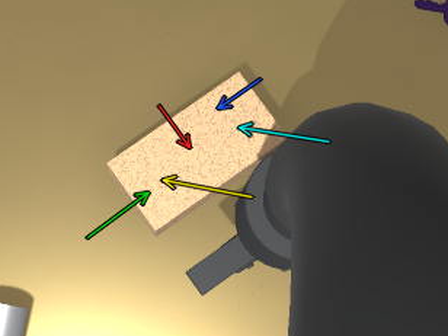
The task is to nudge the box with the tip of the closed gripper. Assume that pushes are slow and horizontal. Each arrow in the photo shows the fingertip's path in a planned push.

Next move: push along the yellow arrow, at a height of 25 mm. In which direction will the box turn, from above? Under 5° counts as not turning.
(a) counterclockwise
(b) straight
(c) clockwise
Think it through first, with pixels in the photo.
The push goes from (252, 197) to (163, 180).
In the photo, it goes mostly left.
The center of mass is at (196, 156).
The push's line passes below the center of mass.
Pushing left, below the center of mass, turns it clockwise.
Answer: c
